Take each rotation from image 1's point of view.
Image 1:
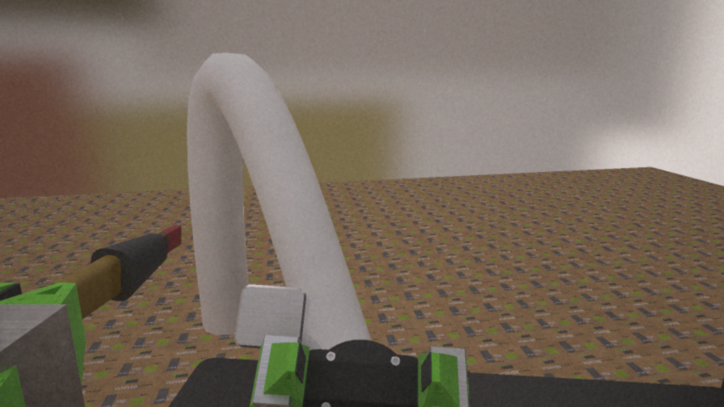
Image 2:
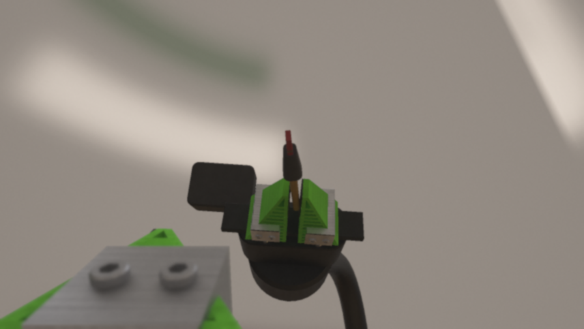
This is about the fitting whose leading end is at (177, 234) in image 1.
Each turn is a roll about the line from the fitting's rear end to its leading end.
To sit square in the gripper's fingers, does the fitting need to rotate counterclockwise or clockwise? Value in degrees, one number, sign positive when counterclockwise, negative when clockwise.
7
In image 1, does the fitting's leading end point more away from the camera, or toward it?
away
